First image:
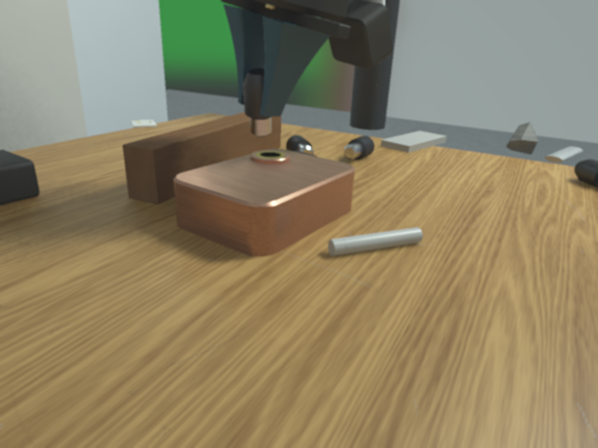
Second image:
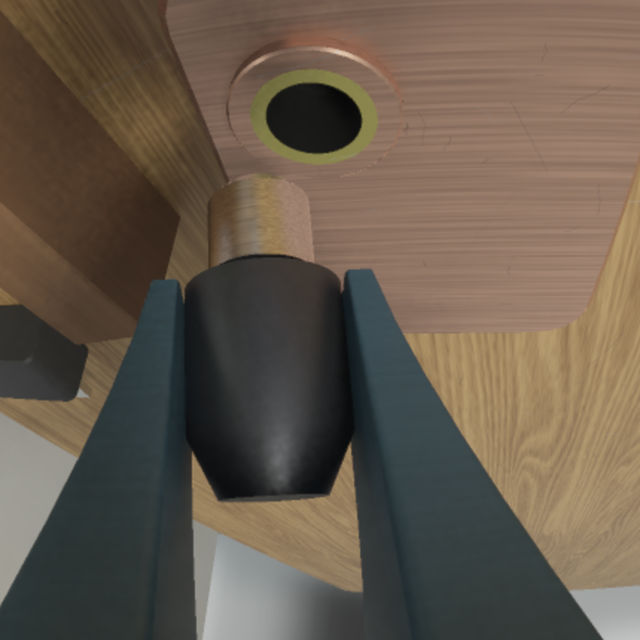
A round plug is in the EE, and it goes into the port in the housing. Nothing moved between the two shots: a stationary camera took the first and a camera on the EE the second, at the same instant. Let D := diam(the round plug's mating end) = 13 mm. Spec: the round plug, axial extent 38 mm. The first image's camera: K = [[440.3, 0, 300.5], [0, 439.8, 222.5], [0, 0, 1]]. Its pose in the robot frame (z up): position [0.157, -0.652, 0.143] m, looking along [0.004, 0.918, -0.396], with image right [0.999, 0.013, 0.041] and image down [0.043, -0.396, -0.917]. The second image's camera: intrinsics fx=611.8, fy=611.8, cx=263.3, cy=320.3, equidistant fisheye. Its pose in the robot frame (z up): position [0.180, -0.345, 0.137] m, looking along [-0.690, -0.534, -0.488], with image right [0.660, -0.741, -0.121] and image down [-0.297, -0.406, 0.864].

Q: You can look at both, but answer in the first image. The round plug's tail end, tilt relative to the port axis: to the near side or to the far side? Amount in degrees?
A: Near side, 14 degrees
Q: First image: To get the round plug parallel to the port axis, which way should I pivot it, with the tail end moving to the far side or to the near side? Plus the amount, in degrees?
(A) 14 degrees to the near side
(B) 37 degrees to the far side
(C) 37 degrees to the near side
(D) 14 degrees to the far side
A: D
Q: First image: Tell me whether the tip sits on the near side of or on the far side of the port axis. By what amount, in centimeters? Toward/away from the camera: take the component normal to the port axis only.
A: Far side, 0.34 cm
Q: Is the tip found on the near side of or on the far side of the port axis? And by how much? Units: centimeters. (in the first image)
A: Far side, 0.34 cm
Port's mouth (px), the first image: [270, 154]
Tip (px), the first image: [261, 133]
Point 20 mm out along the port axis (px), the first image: [270, 122]
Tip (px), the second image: [257, 192]
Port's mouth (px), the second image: [313, 119]
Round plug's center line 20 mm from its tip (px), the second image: [265, 339]
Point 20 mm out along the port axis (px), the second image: [301, 231]
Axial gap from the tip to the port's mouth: 1.22 cm
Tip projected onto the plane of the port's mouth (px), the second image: [268, 129]
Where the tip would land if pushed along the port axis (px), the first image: [260, 153]
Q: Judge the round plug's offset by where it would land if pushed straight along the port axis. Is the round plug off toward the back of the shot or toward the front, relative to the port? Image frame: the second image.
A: Toward the back
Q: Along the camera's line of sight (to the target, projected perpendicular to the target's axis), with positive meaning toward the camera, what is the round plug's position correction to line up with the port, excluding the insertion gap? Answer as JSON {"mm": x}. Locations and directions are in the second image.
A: {"mm": 3.2}
